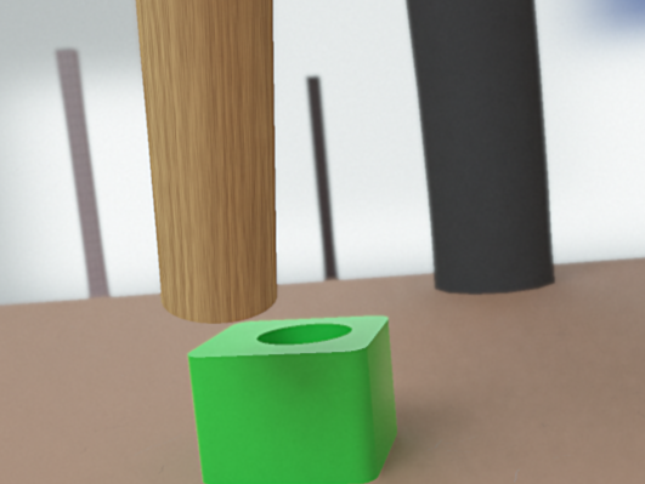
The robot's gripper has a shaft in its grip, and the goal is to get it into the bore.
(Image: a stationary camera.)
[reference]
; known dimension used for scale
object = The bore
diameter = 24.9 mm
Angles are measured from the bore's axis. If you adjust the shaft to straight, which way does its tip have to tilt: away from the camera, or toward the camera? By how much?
Toward the camera, 18.8 degrees
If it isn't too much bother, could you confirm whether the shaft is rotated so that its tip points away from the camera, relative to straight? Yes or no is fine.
Yes
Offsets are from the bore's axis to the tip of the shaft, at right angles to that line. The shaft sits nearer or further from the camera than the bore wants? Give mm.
Nearer, 34.4 mm.
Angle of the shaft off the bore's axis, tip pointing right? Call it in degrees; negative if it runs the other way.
-4.1
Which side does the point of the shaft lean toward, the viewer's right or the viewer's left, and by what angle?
The viewer's left, 4.1°
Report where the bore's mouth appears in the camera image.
[304, 333]
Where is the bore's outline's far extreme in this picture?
[301, 324]
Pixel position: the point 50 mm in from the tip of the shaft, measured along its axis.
[208, 57]
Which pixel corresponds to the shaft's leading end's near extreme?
[218, 323]
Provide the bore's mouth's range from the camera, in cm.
21.7 cm
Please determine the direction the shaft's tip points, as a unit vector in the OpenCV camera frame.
[-0.04, 0.89, 0.45]
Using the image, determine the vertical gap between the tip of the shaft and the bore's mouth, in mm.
17.5 mm
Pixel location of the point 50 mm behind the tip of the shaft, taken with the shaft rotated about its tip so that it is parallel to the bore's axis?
[193, 54]
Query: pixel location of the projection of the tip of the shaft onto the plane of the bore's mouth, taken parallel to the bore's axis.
[228, 374]
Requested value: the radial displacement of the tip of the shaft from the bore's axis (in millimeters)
39.1 mm
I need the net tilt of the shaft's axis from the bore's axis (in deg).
19.2 degrees
